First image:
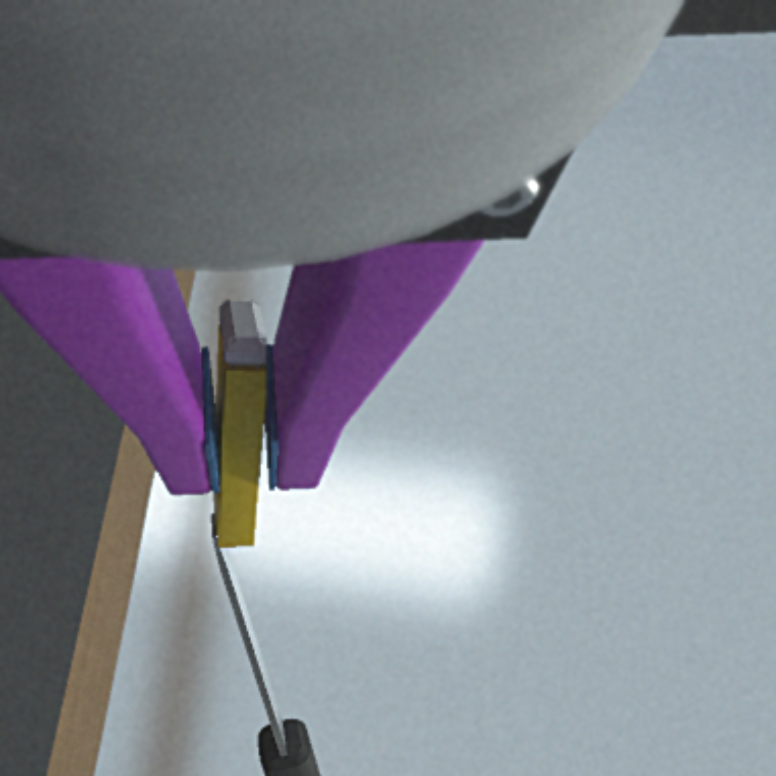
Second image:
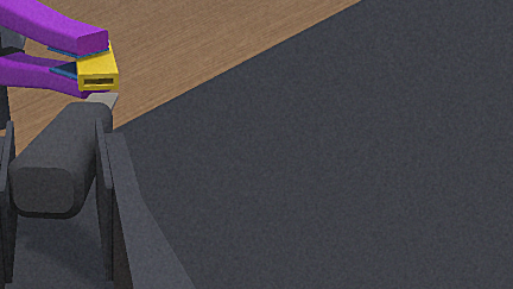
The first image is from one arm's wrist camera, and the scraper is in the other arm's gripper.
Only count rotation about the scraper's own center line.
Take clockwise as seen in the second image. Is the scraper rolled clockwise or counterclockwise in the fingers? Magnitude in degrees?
clockwise, 1 degree
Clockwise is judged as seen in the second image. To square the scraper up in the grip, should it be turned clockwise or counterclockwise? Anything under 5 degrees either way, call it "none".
none
